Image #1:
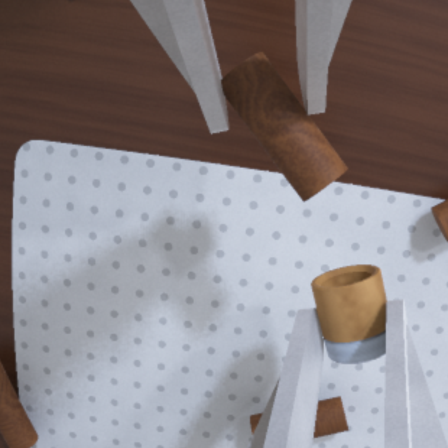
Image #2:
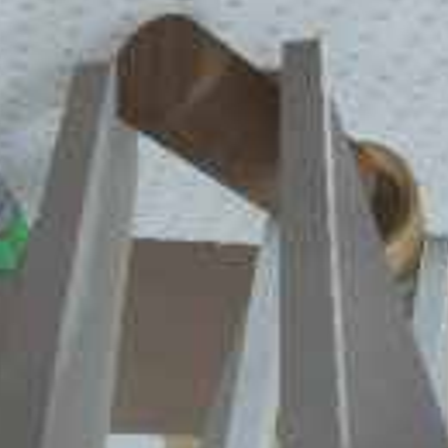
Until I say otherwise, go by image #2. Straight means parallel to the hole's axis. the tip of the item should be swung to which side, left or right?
left
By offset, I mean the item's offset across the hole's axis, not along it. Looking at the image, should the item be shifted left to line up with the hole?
No
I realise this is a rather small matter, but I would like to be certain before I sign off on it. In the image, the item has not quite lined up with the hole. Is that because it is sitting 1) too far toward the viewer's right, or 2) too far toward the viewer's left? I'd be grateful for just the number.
2
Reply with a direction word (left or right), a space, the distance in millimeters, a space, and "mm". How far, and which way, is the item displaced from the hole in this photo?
left 2.9 mm
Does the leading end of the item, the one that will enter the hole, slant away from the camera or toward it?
toward
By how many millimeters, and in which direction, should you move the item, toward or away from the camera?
9.2 mm away from the camera
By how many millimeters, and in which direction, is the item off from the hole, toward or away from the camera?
9.2 mm toward the camera
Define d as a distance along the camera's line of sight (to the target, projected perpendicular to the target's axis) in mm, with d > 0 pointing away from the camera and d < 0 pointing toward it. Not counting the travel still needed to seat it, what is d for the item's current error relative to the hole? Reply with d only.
-9.2
